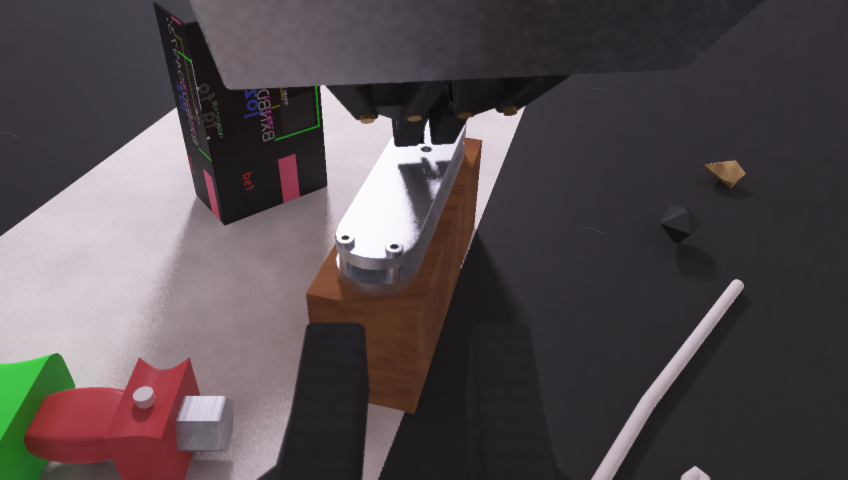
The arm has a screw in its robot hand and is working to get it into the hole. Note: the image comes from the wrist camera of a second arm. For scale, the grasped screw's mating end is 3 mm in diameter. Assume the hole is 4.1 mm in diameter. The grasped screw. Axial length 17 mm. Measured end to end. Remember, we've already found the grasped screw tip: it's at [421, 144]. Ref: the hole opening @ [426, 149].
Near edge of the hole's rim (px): [426, 151]
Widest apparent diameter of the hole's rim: 11 px
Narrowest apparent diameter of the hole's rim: 5 px
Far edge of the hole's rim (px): [426, 146]
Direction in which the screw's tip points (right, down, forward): [-0.01, 1.00, 0.09]
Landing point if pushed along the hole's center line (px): [421, 152]
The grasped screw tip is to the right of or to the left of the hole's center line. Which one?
Left
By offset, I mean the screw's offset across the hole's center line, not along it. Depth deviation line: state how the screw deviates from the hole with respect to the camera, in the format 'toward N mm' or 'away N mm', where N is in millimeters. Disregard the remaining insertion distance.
toward 3 mm
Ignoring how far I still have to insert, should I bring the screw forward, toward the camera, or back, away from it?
I should bring it back.
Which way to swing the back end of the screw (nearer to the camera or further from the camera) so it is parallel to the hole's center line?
Nearer
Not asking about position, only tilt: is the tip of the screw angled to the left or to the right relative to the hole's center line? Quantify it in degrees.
Can't tell exactly from this view: somewhere between 7° left and 28° right. A closer look or another angle would help.
